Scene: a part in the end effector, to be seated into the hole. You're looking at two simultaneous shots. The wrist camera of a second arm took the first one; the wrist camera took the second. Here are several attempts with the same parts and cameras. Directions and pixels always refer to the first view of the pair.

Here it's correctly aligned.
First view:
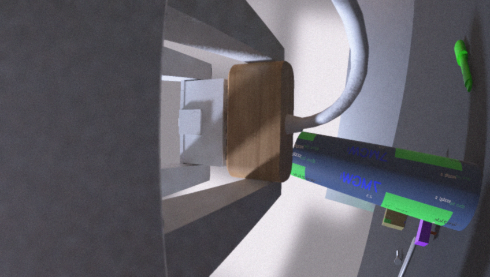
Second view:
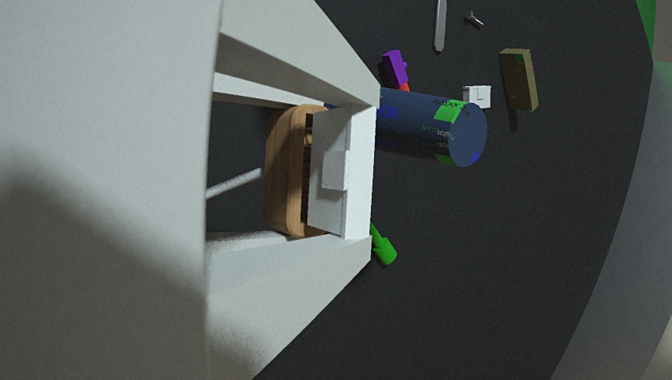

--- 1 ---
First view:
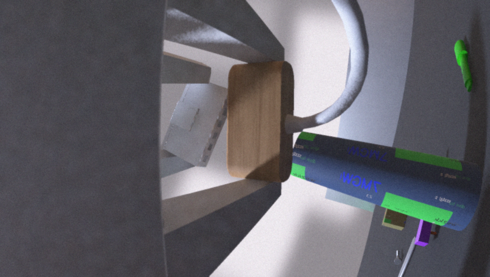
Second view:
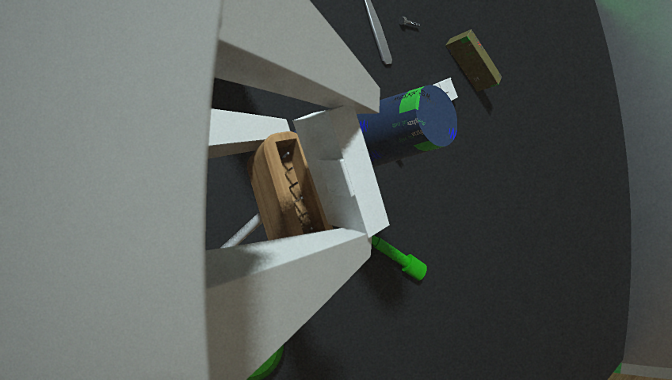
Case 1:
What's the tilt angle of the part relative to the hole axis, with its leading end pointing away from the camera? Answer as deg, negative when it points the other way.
2

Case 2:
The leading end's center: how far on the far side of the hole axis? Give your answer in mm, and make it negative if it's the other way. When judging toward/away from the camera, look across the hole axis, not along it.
3.4
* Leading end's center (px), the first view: [217, 129]

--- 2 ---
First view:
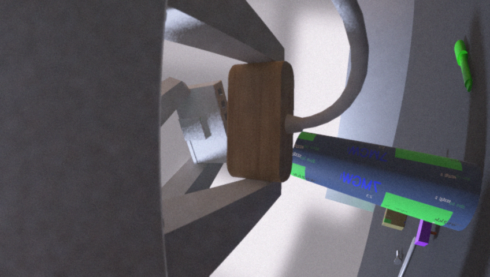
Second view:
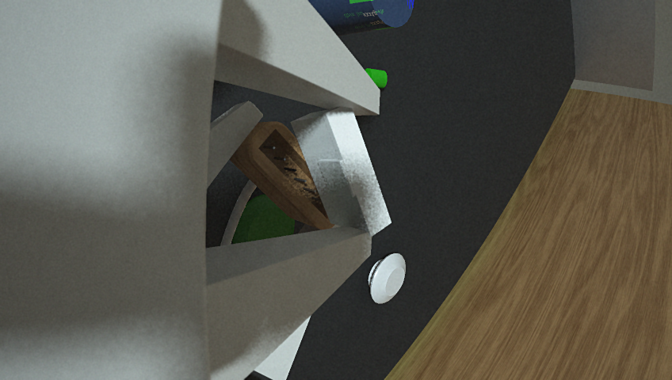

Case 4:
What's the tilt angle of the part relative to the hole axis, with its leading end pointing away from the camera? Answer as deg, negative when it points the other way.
0

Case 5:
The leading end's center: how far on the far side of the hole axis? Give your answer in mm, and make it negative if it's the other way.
4.3
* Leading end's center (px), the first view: [228, 122]

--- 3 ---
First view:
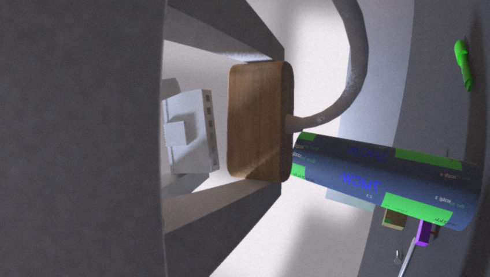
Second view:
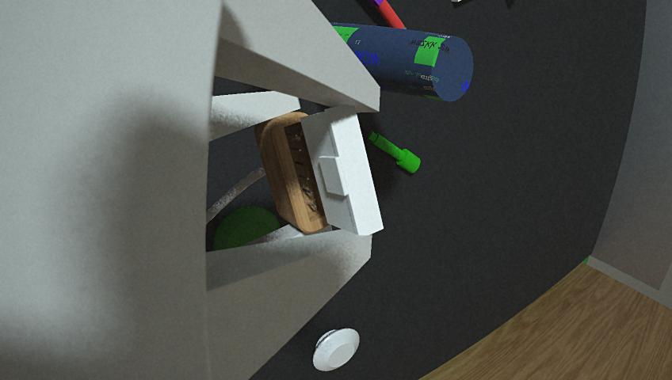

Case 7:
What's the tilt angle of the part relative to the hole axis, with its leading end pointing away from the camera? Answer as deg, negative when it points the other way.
2

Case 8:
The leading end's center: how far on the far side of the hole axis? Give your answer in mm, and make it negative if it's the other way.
1.0
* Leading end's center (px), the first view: [211, 130]

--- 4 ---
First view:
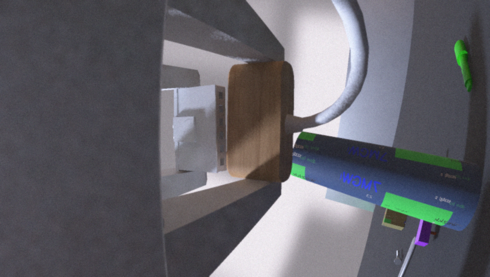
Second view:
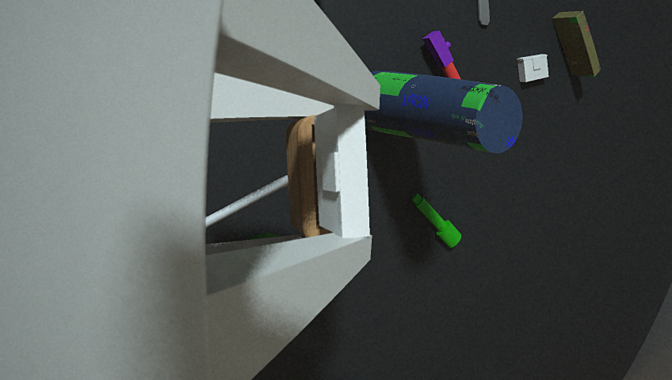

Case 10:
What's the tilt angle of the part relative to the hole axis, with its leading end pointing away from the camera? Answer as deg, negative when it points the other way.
-1

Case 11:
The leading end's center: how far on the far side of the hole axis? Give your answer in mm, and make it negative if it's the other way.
-1.4
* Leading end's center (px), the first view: [221, 128]

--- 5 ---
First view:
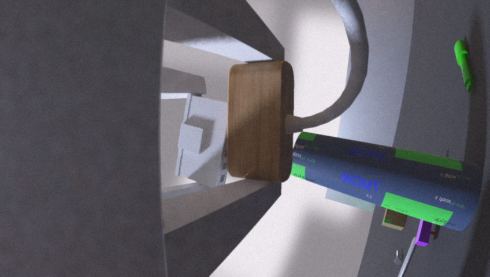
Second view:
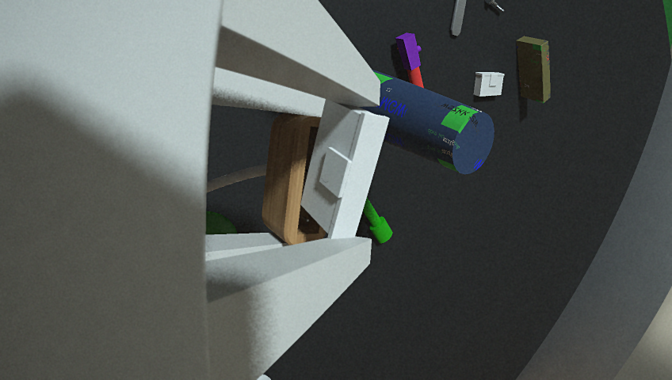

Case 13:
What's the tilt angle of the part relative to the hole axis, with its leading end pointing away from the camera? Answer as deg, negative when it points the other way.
1

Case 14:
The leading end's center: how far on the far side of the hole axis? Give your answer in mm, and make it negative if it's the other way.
0.1
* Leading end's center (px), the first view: [228, 147]
